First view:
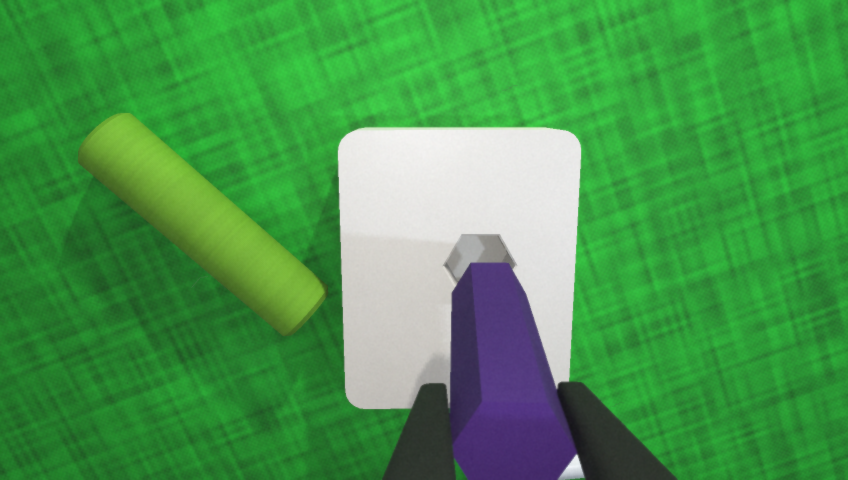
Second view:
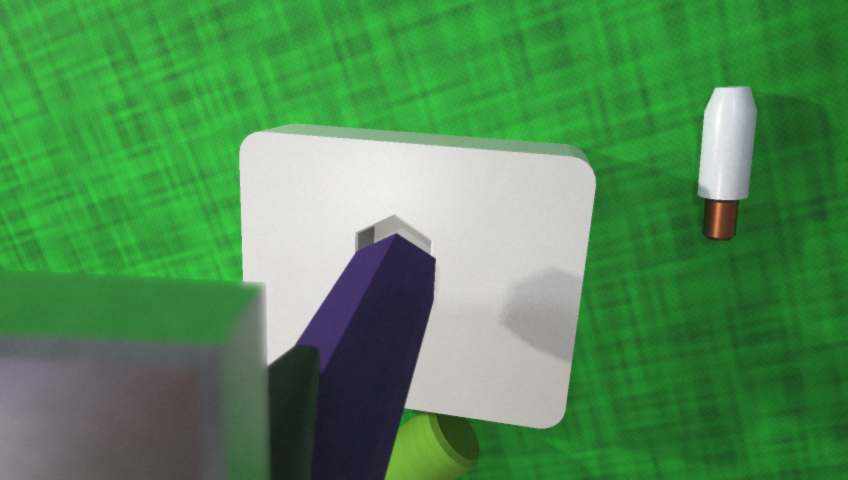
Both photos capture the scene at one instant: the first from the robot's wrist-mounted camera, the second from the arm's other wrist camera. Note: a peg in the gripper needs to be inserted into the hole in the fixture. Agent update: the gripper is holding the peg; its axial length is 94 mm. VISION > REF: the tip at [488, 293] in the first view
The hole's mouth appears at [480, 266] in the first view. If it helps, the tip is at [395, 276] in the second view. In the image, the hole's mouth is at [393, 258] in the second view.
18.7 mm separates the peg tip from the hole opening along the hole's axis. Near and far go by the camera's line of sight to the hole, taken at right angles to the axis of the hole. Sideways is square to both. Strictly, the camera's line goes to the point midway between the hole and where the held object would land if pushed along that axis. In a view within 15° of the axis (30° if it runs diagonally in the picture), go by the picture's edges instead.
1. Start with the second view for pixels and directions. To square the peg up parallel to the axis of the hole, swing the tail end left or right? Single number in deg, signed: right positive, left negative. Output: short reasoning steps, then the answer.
Tip at [395, 276]
50 mm back along its center line: [353, 370]
If it were straight, that would be at [340, 353]
The difference has a component of 11.4 px right
At about 4.58 px/mm, that's 11.4 / 4.58 = 2.5 mm
Its tail end leans asin(2.5 / 50) = 3° that way, so its tip points left
Final answer: -3
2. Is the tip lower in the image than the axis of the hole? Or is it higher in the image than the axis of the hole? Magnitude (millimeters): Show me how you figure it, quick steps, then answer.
Tip at [395, 276], hole at [393, 258]
Gap along the axis ≈ 18.7 mm
Pushed straight in, it lands at [408, 256]
Its miss has a component of 2.4 px up in the image
Scale that way ≈ 3.01 px/mm
Offset = 2.4 / 3.01 = 0.8 mm
Final answer: Higher, 0.8 mm
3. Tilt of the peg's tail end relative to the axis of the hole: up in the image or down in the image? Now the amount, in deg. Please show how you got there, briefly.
Tip at [395, 276]
50 mm back along its center line: [353, 370]
If it were straight, that would be at [340, 353]
The difference has a component of 16.6 px down in the image
At about 4.32 px/mm, that's 16.6 / 4.32 = 3.8 mm
Its tail end leans asin(3.8 / 50) = 4° that way, so its tip points up in the image
Final answer: Down, 4°
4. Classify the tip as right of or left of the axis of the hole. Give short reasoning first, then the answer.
Tip at [395, 276], hole at [393, 258]
Gap along the axis ≈ 18.7 mm
Pushed straight in, it lands at [408, 256]
Its miss has a component of 15.8 px right
Scale that way ≈ 3.09 px/mm
Offset = 15.8 / 3.09 = 5.1 mm
Final answer: Right
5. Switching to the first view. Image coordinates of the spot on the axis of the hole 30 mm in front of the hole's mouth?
[490, 288]
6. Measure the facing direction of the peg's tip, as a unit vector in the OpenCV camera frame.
[0.05, -0.26, 0.96]
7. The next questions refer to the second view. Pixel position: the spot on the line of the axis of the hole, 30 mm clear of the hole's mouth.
[367, 291]
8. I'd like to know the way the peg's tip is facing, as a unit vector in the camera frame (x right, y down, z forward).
[0.13, -0.34, 0.93]
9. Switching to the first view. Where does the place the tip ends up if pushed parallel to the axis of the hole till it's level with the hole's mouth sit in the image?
[482, 278]
